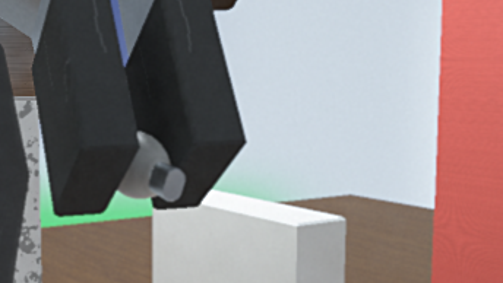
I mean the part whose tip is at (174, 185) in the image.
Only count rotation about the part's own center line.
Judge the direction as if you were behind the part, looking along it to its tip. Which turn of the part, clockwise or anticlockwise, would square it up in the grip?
clockwise

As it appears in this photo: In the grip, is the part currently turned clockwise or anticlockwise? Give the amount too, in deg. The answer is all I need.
17° clockwise

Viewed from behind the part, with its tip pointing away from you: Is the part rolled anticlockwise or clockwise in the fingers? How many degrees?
17° anticlockwise

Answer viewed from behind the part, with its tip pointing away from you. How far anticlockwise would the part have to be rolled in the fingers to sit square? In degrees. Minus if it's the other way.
-17
